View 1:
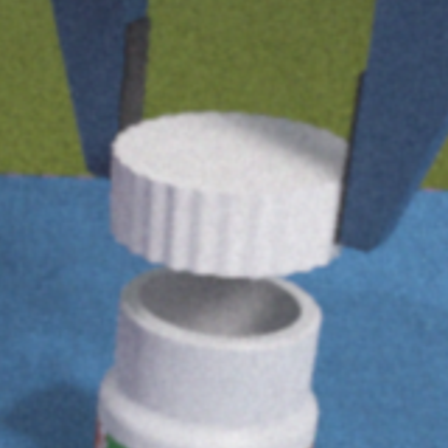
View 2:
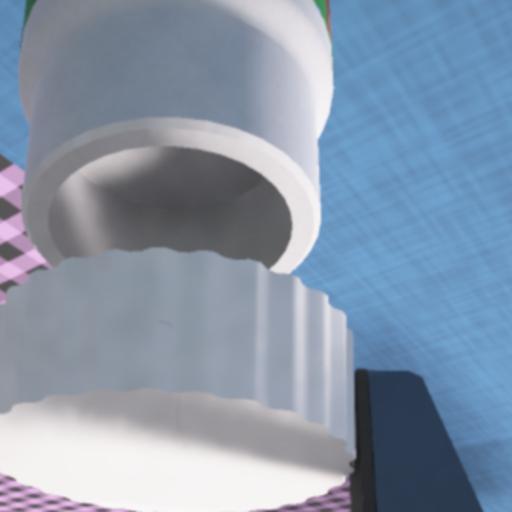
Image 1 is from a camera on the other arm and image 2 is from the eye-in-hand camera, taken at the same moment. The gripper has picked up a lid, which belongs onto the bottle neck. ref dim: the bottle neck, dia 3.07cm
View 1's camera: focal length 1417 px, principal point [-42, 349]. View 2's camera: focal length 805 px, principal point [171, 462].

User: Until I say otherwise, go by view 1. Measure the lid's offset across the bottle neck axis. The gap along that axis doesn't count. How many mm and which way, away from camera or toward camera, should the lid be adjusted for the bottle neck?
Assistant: 1.5 mm away from the camera.
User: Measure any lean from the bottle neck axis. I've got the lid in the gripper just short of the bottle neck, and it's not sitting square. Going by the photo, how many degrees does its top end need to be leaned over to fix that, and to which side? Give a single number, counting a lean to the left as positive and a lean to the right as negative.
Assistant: -2°
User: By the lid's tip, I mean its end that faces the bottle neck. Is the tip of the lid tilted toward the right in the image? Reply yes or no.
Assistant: yes
